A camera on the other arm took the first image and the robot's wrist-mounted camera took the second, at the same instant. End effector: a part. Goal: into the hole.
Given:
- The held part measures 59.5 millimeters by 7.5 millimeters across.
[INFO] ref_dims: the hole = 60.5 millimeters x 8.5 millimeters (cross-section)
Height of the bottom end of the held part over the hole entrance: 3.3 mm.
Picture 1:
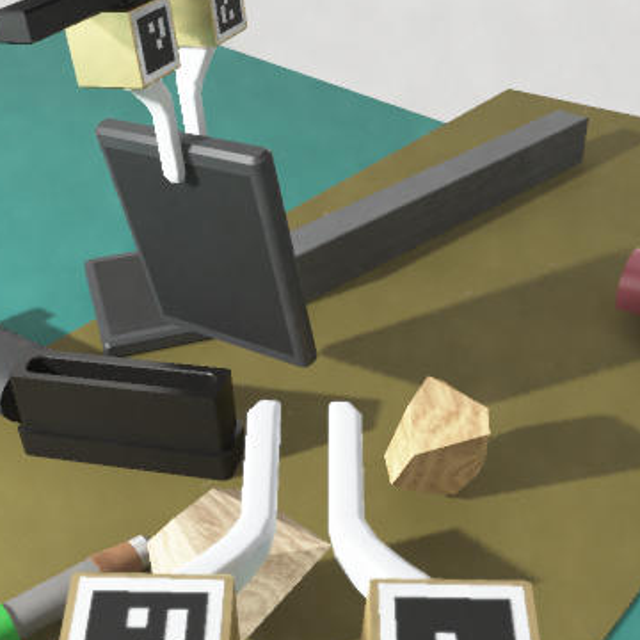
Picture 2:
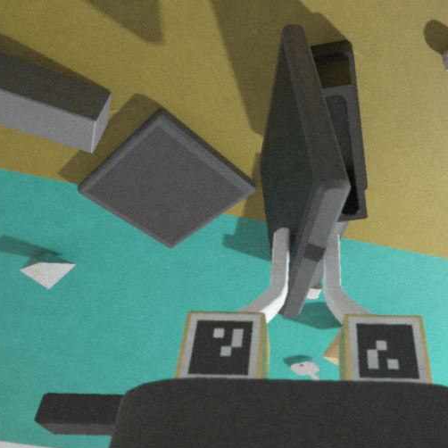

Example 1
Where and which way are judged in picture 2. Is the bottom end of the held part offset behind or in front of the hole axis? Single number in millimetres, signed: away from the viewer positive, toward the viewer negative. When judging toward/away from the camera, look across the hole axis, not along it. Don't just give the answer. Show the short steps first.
Picture 2: leading end at (278, 104), hole at (342, 163)
Picture 1: leading end at (237, 339), hole at (118, 372)
Let g be the gap along the axis, d the offset away from picture 2's camera, and s the offset to the right in picture 2
s ≈ -23.4 mm
In picture 2 it looks -22.5 mm out along the axis: 0.62 g + 0.78 d + 0.08 s = -22.5
In picture 1 it looks 37.4 mm across the axis (right is positive): -0.79 d - 0.61 s = 37.4
Solving: g = 3.6 mm, d = -29.3 mm
=> -29.3
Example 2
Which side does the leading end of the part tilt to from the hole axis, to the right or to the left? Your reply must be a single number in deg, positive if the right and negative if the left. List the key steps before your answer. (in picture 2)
Leading end at (278, 104)
50 mm back along its center line: (298, 210)
If it were straight, that would be at (272, 202)
The difference has a component of 25.7 px to the right
At about 3.53 px/mm, that's 25.7 / 3.53 = 7.3 mm
Its back end leans asin(7.3 / 50) = 8° that way, so its leading end points to the left
=> -8
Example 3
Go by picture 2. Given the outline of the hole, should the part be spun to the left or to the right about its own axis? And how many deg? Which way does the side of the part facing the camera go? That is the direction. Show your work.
Across its leading end, its midline runs from (272, 104) to (285, 105)
Matched to the hole, that would run from (272, 106) to (285, 103)
So it's rolled about 22° to the right
=> 22 deg left
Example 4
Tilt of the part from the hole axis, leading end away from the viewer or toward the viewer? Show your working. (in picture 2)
Leading end at (278, 104)
50 mm back along its center line: (298, 210)
If it were straight, that would be at (272, 202)
The difference has a component of 10.8 px away from the viewer
At about 2.57 px/mm, that's 10.8 / 2.57 = 4.2 mm
Its back end leans asin(4.2 / 50) = 5° that way, so its leading end points toward the viewer
=> toward
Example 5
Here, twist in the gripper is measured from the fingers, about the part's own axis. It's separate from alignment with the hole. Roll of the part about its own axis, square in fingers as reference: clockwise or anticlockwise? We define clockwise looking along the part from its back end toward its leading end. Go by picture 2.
clockwise
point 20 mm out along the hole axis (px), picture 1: (107, 316)
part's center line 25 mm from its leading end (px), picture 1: (217, 274)
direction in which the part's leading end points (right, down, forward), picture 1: [0.18, 0.70, 0.69]
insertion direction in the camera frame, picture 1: [0.05, 0.78, 0.62]
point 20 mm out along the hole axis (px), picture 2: (345, 196)
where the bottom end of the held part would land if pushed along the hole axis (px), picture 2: (279, 99)
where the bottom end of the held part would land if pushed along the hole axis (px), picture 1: (238, 348)
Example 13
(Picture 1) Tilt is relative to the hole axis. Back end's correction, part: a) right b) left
a
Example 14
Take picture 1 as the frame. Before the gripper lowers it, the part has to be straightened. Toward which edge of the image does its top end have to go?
Right
